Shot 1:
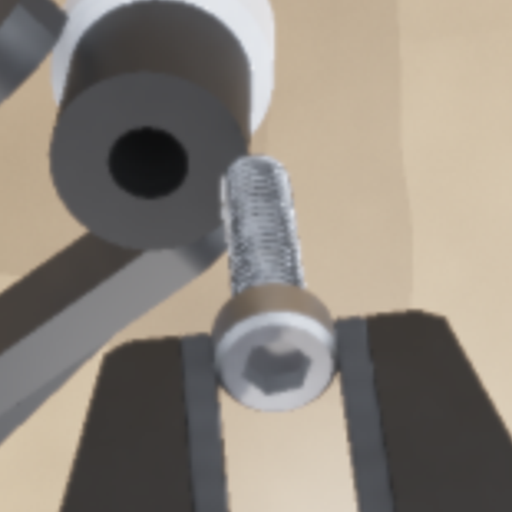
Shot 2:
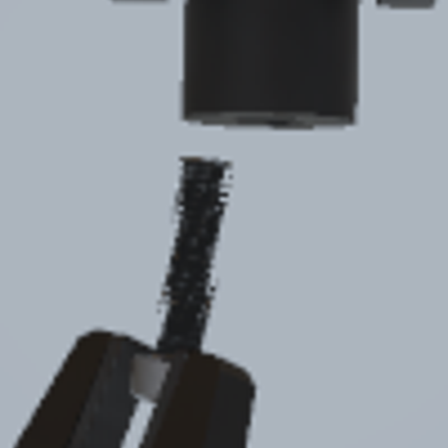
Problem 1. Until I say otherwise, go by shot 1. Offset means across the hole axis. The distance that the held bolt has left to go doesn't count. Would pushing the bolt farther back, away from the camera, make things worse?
No
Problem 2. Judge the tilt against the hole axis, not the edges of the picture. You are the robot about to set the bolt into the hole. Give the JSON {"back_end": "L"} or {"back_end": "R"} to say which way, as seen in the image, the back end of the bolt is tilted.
{"back_end": "R"}
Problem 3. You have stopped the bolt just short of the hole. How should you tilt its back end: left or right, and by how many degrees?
Left, 5°
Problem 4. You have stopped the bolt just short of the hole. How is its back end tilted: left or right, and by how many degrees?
Right, 5°
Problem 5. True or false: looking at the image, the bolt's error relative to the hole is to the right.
True
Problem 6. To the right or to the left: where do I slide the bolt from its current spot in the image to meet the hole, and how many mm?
To the left, 7.7 mm
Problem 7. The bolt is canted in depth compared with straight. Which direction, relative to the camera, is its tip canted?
Toward the camera
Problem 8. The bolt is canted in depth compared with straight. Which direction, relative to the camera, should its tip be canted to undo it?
Away from the camera
